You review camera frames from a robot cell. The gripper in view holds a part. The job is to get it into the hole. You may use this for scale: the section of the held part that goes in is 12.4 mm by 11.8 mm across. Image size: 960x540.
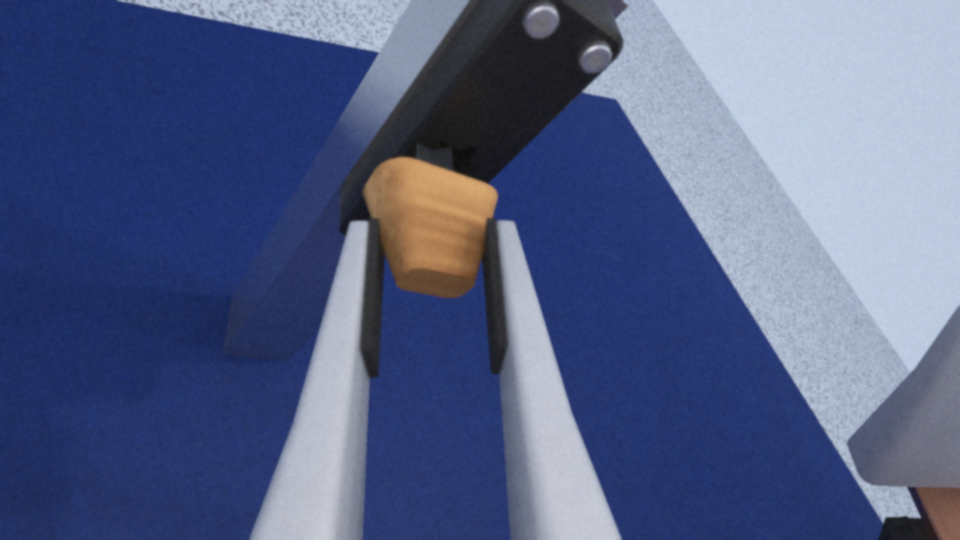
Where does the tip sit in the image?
(430, 160)
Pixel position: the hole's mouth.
(451, 162)
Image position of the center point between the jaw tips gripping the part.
(433, 237)
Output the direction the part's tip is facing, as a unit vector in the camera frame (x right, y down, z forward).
[-0.08, -0.87, 0.48]
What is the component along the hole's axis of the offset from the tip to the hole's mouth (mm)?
1.3
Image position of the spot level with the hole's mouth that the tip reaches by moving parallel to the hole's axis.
(430, 156)
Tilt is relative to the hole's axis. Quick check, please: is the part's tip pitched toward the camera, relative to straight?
Yes
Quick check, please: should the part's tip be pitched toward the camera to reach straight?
No
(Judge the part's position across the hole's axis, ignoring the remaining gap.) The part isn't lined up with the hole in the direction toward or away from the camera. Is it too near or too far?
Too near
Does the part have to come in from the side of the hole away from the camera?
No
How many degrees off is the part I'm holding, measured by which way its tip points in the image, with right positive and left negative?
2°
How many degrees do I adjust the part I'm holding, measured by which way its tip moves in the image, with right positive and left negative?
-2°
